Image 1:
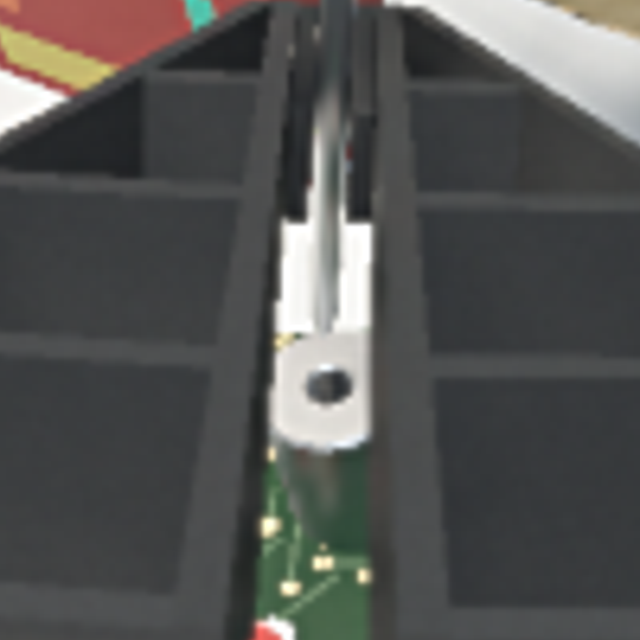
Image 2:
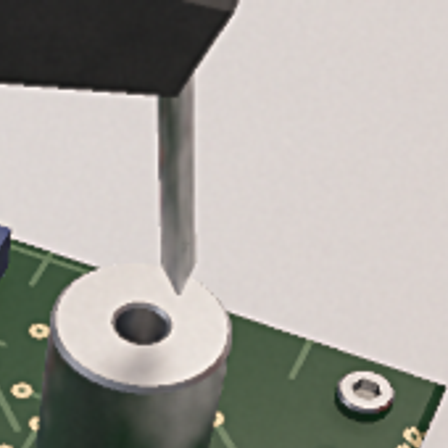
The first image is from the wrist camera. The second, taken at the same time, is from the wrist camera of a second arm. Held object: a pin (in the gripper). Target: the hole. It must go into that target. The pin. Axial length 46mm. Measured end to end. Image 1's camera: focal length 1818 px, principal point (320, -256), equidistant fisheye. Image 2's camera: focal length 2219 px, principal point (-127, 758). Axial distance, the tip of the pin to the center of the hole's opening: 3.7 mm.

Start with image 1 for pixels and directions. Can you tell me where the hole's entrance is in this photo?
(329, 385)
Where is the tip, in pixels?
(323, 337)
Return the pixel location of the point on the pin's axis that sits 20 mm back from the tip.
(329, 189)
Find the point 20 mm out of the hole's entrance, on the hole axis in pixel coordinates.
(282, 228)
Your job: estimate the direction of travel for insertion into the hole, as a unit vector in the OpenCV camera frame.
[0.18, 0.83, 0.52]
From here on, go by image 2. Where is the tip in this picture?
(178, 293)
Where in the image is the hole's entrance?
(141, 323)
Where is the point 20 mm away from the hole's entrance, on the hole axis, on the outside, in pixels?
(179, 94)
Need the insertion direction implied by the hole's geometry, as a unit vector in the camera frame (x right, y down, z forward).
[-0.02, 0.57, 0.82]
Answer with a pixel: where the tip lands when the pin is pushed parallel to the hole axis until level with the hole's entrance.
(171, 332)
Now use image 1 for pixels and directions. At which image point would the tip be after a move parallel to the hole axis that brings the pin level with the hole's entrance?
(331, 364)
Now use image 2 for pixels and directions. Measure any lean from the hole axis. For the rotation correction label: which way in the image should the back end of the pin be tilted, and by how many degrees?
Right, 7°
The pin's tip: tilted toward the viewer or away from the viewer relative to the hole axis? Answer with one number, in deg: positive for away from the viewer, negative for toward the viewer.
+11
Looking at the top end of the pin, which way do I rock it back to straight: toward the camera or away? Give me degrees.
Away from the camera, 11°
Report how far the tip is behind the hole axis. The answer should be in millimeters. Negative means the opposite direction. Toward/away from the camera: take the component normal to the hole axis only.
0
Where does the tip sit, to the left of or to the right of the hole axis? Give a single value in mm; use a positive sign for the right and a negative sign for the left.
+2
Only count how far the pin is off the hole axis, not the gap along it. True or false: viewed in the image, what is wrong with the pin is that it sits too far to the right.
True
